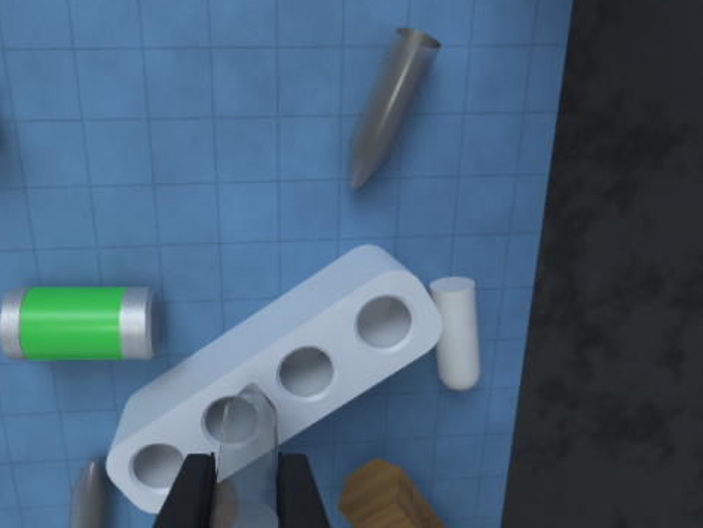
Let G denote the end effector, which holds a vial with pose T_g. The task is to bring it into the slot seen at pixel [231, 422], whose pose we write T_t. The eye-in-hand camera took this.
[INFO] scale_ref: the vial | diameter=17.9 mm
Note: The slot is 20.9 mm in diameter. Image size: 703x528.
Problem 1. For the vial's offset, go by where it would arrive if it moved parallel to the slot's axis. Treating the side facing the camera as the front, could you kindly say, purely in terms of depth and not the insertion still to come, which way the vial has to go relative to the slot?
Toward the back
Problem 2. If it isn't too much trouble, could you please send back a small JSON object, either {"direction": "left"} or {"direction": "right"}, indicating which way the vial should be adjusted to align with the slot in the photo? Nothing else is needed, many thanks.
{"direction": "left"}
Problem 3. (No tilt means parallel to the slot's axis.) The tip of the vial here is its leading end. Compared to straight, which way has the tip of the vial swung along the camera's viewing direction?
Toward the camera
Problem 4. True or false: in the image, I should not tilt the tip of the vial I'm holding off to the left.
False
